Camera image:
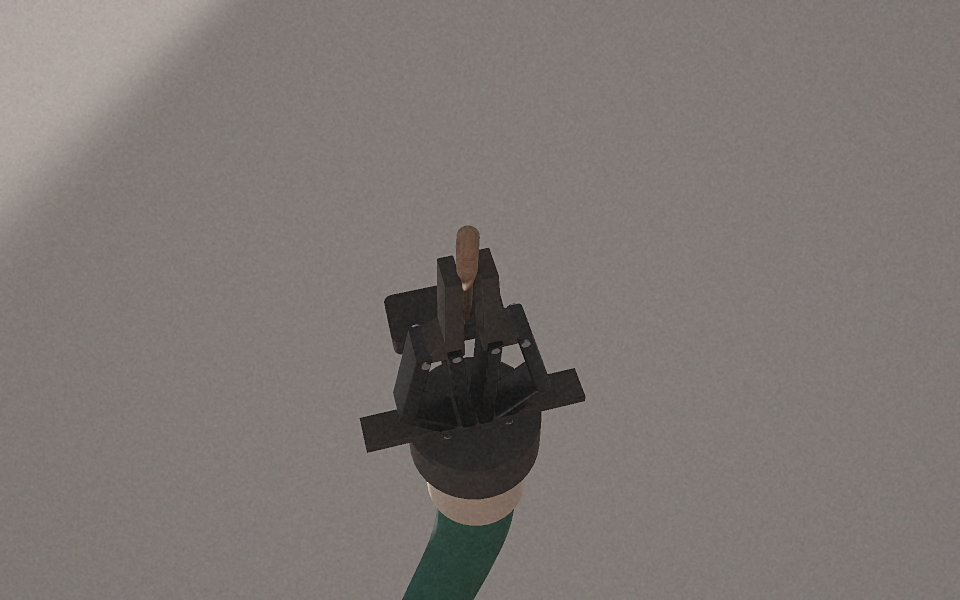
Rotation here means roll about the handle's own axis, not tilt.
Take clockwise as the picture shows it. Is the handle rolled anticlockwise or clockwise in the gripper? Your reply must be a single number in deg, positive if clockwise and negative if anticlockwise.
18

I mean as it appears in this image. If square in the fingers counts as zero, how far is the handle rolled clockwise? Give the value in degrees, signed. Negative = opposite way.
18

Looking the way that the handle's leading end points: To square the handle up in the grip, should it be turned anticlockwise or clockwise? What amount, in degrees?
clockwise, 18°
